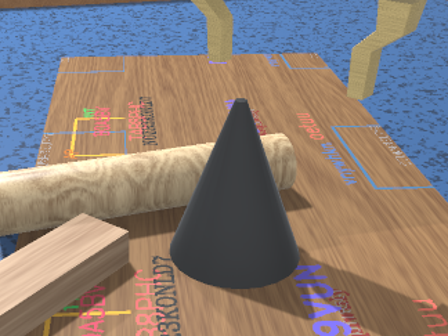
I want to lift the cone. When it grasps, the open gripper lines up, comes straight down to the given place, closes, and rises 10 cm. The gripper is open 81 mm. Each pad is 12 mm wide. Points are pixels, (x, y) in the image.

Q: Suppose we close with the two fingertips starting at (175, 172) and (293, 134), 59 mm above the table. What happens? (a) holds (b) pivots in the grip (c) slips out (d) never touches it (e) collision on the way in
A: a
